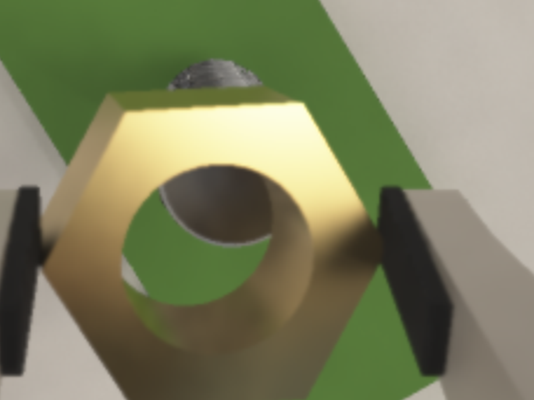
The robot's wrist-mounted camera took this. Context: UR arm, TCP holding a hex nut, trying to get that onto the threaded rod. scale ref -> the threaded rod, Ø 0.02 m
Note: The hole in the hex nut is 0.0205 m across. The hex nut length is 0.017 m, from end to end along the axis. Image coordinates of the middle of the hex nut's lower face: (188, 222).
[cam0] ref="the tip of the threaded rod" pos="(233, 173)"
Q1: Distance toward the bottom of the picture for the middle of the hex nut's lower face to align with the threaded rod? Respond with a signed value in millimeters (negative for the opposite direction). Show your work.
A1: Leading end at (188, 222), threaded rod at (233, 173)
Gap along the axis ≈ 9.3 mm
Pushed straight on, it lands at (187, 204)
Its miss has a component of 31.1 px toward the bottom of the picture
Scale that way ≈ 7.74 px/mm
Offset = 31.1 / 7.74 = 4.0 mm
Final answer: -4.0
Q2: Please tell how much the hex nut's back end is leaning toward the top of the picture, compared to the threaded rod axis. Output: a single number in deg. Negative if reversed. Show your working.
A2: Leading end at (188, 222)
10 mm back along its center line: (205, 242)
If it were straight, that would be at (190, 243)
The difference has a component of 0.0 px toward the bottom of the picture
At about 8.84 px/mm, that's 0.0 / 8.84 = 0.0 mm
Its back end leans asin(0.0 / 10) = 0° that way
Final answer: 0
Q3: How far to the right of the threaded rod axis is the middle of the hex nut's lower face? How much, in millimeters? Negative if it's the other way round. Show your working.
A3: Leading end at (188, 222), threaded rod at (233, 173)
Gap along the axis ≈ 9.3 mm
Pushed straight on, it lands at (187, 204)
Its miss has a component of 45.9 px left
Scale that way ≈ 7.9 px/mm
Offset = 45.9 / 7.9 = 5.8 mm
Final answer: -5.8
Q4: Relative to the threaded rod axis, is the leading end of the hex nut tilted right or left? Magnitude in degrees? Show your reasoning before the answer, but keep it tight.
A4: Leading end at (188, 222)
10 mm back along its center line: (205, 242)
If it were straight, that would be at (190, 243)
The difference has a component of 14.7 px right
At about 9.06 px/mm, that's 14.7 / 9.06 = 1.6 mm
Its back end leans asin(1.6 / 10) = 9° that way, so its leading end points left
Final answer: 9° left
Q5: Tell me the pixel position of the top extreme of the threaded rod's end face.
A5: (234, 103)
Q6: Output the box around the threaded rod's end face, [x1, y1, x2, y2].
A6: [162, 103, 304, 243]
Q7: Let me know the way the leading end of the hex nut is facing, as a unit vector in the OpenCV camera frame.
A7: [-0.14, -0.11, 0.98]
